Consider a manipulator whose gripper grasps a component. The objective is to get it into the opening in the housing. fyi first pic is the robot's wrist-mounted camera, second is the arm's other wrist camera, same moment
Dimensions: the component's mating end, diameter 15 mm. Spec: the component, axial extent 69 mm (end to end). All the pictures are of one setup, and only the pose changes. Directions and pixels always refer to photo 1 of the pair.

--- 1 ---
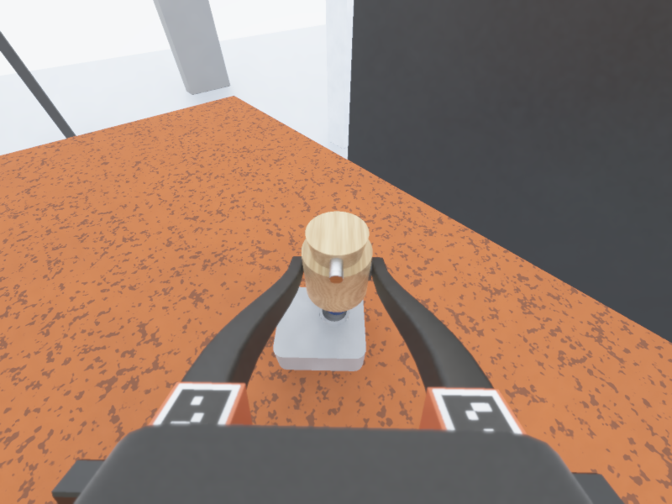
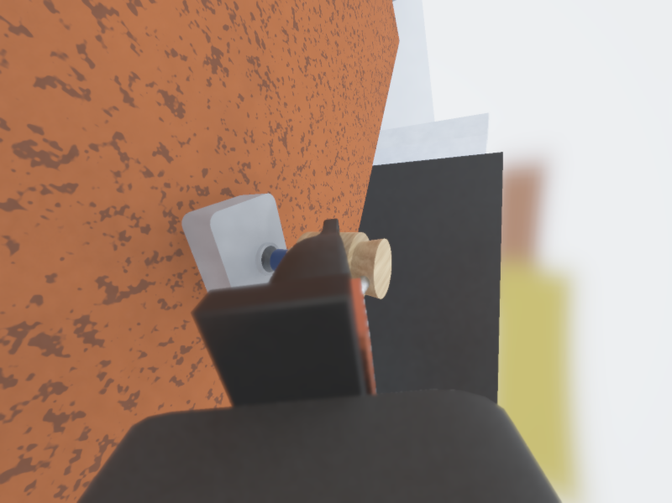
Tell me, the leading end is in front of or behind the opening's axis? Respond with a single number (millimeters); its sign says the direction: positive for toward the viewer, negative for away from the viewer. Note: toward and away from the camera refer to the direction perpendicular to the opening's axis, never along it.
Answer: -1.0

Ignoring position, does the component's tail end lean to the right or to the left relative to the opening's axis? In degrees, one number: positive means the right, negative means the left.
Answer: 0

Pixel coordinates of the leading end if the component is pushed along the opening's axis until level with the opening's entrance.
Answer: (336, 309)

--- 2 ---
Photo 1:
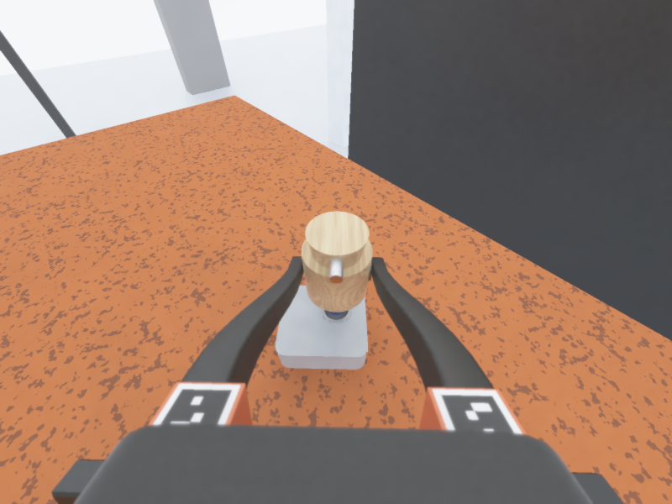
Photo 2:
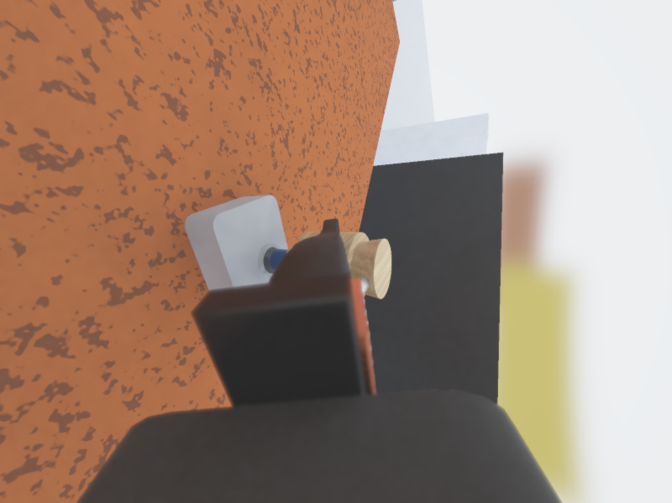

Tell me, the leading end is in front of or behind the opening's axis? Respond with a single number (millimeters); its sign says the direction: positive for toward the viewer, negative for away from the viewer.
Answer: 0.0

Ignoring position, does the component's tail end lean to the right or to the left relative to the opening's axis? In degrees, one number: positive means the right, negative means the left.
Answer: 0

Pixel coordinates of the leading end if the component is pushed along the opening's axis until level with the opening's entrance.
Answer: (336, 308)

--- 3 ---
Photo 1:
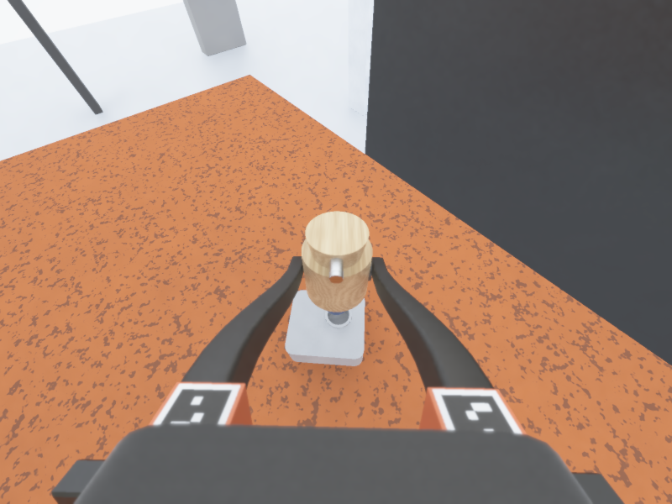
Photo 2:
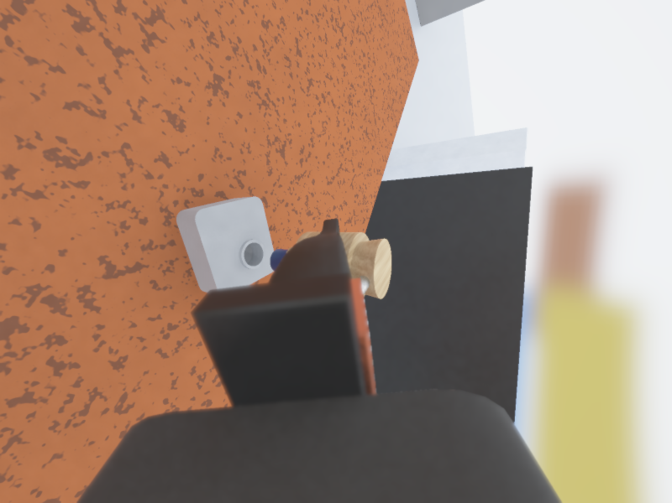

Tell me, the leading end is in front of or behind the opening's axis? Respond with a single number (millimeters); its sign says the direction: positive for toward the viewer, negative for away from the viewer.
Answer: 6.1

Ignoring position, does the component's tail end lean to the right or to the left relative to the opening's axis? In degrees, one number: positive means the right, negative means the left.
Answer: 3

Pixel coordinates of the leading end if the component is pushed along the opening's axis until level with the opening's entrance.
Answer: (337, 321)

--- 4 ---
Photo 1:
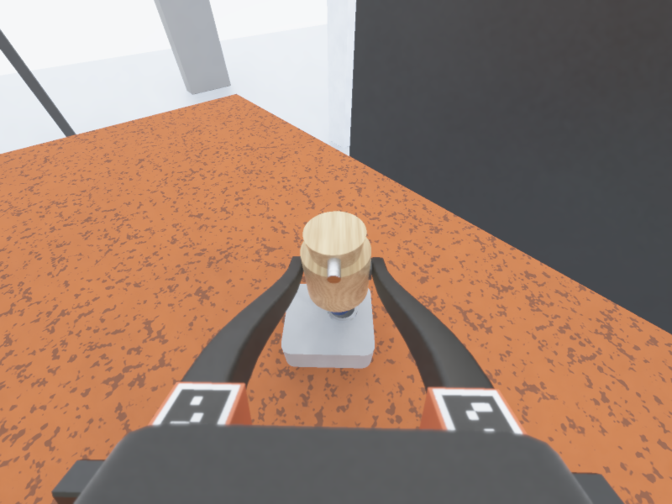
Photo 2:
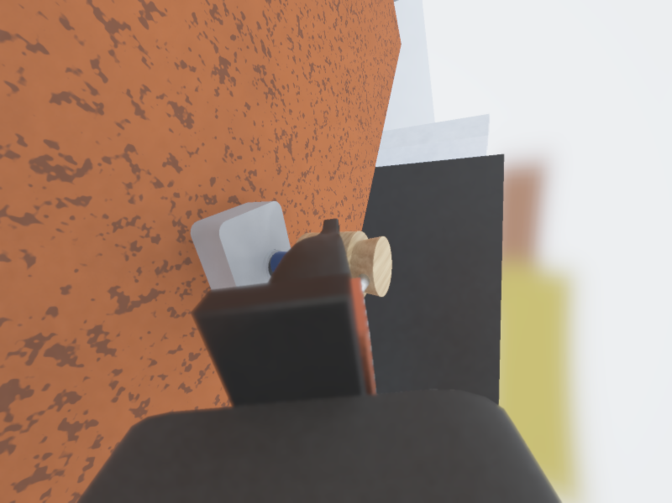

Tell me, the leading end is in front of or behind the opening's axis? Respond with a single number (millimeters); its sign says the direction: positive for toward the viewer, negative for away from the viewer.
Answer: 0.2

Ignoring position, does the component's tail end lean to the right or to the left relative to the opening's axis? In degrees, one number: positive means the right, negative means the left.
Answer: -3

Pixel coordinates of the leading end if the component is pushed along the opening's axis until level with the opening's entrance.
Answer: (339, 307)

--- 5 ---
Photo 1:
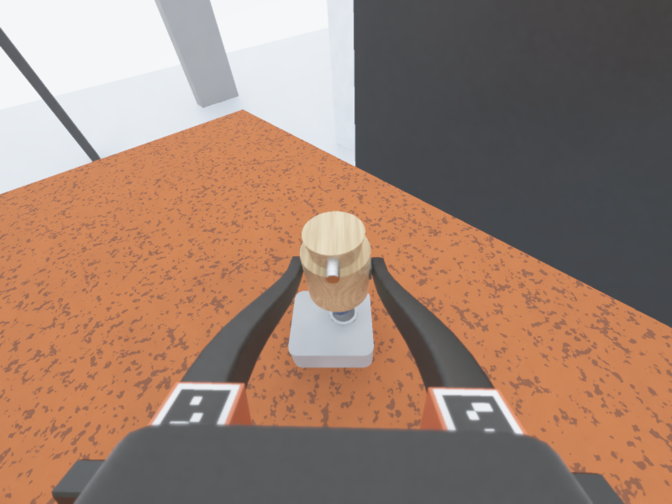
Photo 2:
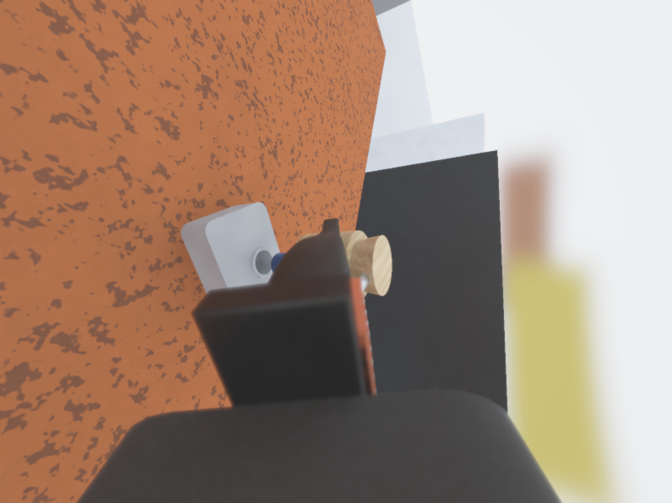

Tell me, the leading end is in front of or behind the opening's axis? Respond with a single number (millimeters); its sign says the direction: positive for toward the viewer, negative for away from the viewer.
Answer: 5.8

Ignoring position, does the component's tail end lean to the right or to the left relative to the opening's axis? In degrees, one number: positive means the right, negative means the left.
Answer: 0

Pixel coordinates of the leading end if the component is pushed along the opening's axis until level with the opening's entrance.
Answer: (341, 318)

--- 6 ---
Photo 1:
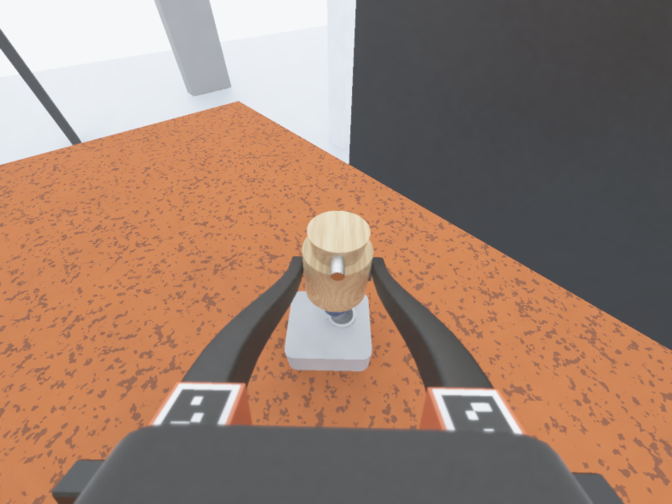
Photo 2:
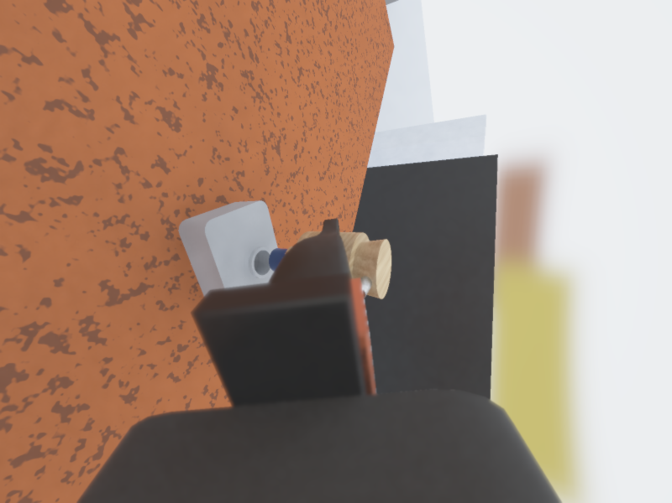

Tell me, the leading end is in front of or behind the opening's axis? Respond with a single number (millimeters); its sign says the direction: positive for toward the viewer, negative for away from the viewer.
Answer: 4.2

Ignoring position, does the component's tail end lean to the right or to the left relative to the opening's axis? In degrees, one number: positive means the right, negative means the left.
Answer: 2

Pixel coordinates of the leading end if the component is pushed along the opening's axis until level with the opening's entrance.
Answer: (334, 318)
